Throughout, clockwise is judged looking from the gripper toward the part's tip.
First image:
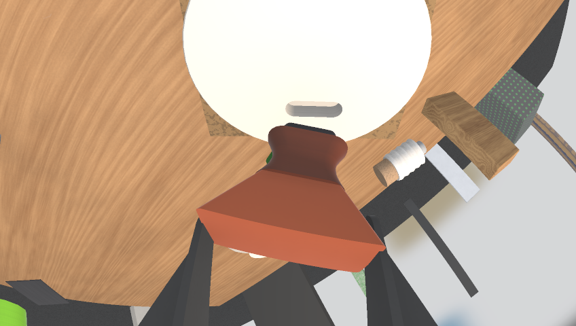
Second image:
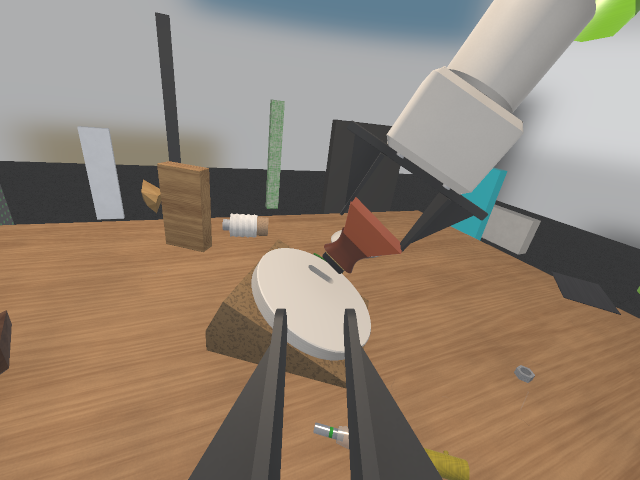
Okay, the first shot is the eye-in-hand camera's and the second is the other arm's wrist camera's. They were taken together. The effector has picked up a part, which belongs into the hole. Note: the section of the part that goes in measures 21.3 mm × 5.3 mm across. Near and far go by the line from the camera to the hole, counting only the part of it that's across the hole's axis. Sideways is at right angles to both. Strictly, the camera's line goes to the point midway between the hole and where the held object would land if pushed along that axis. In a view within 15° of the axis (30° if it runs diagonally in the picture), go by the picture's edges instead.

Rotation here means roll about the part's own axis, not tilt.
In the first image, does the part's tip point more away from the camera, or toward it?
Away
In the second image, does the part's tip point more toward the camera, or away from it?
Away
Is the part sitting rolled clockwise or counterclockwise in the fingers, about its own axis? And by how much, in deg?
Clockwise, 5°
